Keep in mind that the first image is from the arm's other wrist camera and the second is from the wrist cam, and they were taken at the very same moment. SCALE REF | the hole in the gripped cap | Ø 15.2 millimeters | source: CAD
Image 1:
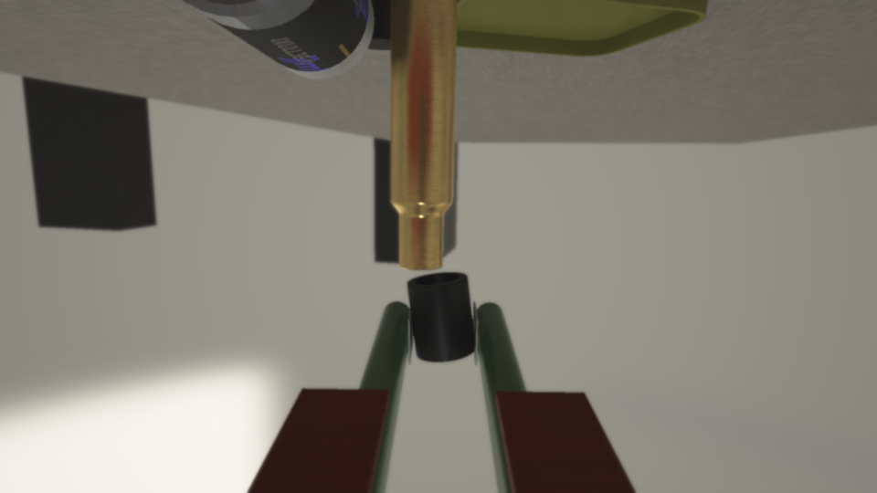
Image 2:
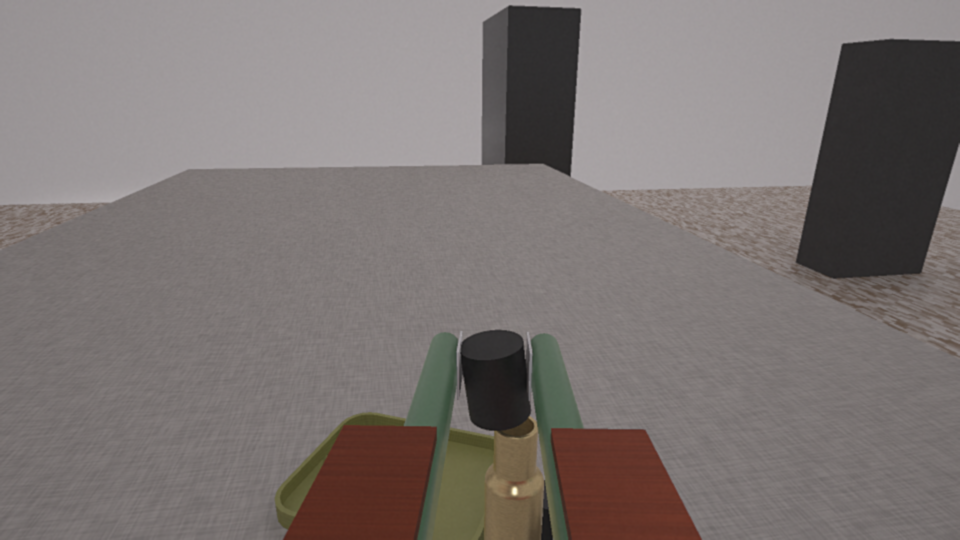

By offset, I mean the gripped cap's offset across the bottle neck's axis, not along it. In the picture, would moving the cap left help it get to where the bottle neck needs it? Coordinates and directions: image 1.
Yes
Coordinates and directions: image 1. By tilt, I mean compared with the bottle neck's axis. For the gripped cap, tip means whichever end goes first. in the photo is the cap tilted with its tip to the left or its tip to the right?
left
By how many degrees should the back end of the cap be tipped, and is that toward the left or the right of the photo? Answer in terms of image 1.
7.7°, toward the left.
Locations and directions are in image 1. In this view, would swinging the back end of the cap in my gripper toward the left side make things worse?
No
